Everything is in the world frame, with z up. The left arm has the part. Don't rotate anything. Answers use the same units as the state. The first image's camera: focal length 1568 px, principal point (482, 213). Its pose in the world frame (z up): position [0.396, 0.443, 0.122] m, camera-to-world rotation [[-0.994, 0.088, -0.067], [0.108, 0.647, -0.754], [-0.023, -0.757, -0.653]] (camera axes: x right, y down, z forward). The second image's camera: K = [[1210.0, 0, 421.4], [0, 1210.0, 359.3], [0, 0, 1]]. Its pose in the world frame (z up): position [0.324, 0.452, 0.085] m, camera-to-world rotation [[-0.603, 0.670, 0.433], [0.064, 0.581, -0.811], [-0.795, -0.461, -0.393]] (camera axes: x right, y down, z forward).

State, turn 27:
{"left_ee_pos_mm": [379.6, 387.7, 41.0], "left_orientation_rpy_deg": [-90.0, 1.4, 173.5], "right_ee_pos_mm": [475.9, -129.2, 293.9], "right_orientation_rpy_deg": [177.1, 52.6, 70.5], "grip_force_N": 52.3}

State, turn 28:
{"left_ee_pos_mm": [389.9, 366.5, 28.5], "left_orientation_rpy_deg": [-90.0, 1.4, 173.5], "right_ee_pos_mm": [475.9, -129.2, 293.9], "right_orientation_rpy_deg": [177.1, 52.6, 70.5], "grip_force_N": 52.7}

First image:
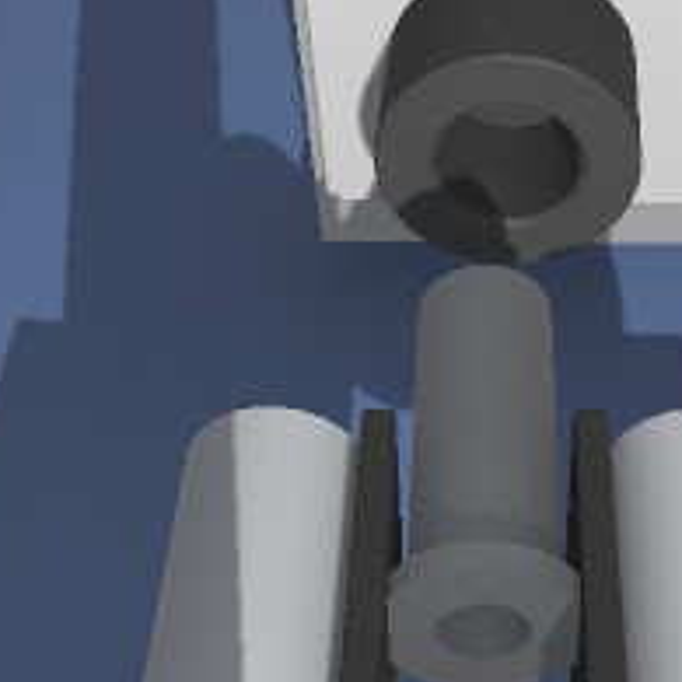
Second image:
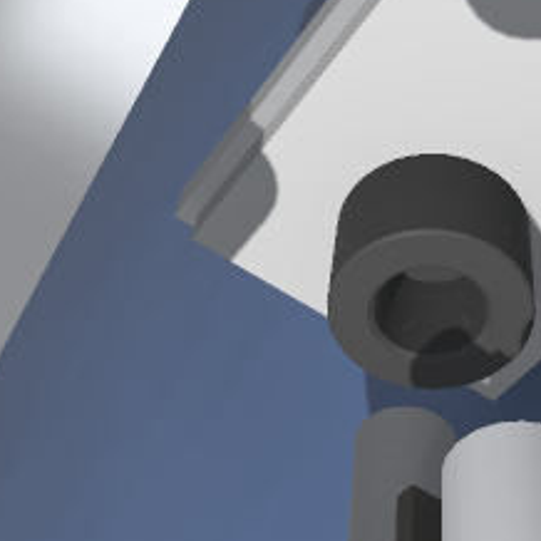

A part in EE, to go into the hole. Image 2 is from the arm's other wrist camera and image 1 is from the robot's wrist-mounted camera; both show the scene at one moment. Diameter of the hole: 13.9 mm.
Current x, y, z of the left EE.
[389.9, 366.5, 28.5]

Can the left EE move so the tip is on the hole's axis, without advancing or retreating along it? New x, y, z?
[388.7, 366.7, 26.5]

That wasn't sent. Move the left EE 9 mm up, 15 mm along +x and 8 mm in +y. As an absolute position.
[404.9, 374.5, 37.5]
